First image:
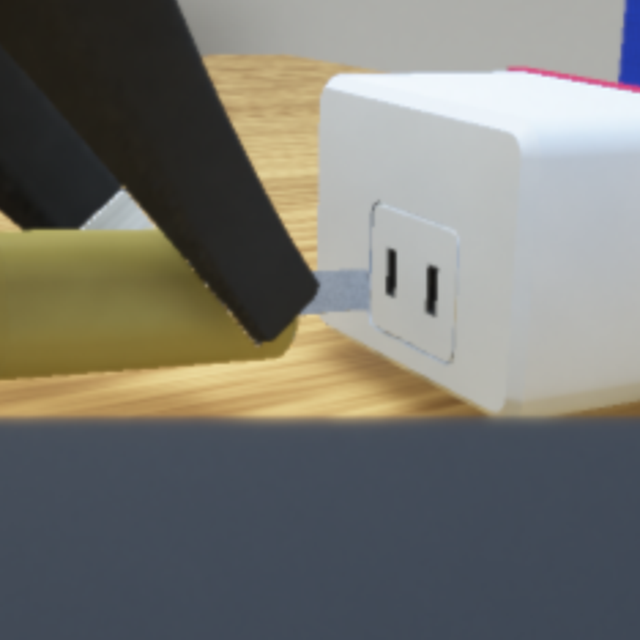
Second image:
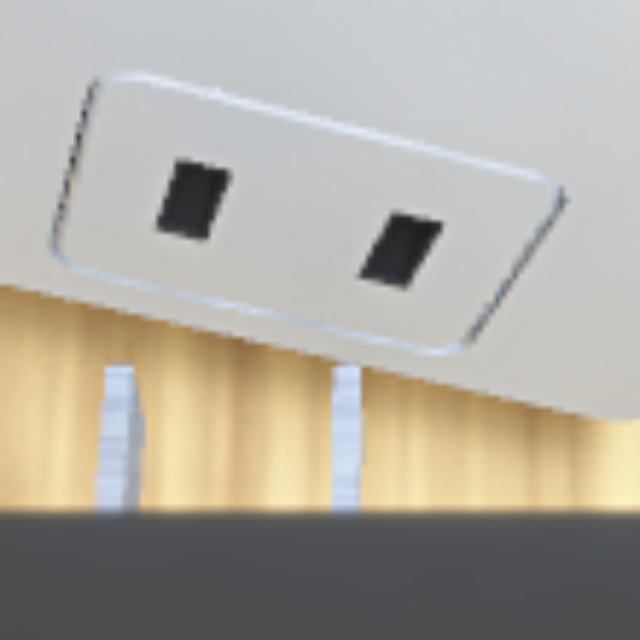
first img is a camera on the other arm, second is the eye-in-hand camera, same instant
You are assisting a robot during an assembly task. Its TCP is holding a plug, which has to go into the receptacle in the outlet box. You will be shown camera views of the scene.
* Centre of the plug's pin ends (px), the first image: (346, 292)
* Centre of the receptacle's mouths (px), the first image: (411, 281)
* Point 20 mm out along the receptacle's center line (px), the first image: (300, 293)
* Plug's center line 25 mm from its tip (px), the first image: (205, 298)
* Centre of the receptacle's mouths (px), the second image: (297, 226)
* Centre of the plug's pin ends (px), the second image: (237, 390)
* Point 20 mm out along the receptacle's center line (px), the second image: (254, 532)
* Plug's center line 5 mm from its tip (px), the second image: (234, 466)
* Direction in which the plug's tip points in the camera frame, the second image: [0.00, -0.89, 0.46]
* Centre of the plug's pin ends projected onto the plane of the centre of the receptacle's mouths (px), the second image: (261, 229)
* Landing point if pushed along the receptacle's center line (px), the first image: (404, 286)
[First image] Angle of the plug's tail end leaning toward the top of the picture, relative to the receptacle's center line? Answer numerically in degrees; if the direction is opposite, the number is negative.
3
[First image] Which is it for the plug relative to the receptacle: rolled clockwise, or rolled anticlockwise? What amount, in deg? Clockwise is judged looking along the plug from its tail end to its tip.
17° anticlockwise
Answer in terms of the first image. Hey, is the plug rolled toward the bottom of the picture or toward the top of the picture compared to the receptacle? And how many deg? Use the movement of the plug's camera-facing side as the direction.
17° up
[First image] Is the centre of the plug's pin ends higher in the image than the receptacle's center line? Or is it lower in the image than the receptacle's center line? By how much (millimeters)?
1 mm lower
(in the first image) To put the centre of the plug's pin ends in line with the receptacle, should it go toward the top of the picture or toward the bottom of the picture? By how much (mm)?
1 mm up
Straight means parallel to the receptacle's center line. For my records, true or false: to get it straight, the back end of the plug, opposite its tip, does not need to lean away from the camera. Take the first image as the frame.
False
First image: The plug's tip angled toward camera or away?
away
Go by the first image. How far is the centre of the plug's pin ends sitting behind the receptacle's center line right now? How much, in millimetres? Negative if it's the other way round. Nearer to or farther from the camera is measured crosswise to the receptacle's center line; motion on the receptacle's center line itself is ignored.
2
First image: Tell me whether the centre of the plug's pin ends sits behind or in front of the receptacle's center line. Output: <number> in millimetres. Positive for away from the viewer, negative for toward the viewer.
2
